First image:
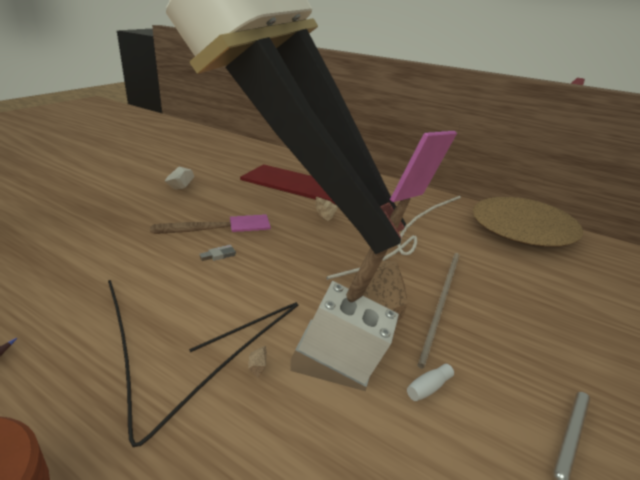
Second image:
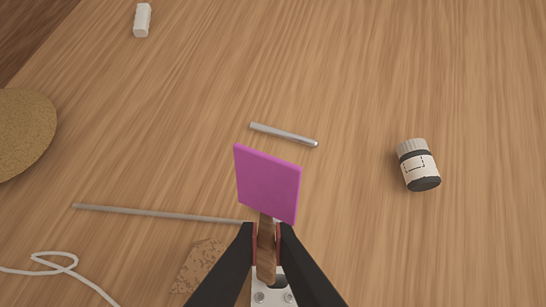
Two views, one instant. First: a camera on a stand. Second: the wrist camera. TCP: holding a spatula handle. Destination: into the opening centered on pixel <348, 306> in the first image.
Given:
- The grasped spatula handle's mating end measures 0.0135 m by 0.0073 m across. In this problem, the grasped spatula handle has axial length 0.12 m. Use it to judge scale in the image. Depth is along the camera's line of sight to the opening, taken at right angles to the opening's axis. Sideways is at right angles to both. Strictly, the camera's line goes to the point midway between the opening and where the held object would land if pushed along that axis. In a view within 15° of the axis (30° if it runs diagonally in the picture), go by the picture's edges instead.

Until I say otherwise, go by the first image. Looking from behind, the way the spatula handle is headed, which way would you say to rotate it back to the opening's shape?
Counterclockwise.
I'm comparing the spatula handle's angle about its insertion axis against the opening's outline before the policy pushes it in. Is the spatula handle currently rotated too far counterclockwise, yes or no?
No.
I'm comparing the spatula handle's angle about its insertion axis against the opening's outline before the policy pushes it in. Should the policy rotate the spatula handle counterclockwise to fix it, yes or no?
Yes.
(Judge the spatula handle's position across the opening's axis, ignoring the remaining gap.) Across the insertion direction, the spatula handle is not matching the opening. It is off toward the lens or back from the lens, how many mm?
Back from the lens, 7.2 mm.
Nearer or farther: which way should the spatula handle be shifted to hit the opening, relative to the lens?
Nearer
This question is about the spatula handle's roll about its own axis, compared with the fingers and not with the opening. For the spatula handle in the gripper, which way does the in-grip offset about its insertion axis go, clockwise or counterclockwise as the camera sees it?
clockwise
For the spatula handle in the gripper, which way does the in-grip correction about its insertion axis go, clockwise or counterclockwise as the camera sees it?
counterclockwise
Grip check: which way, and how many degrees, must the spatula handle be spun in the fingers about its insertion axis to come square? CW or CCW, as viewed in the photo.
CCW 27°
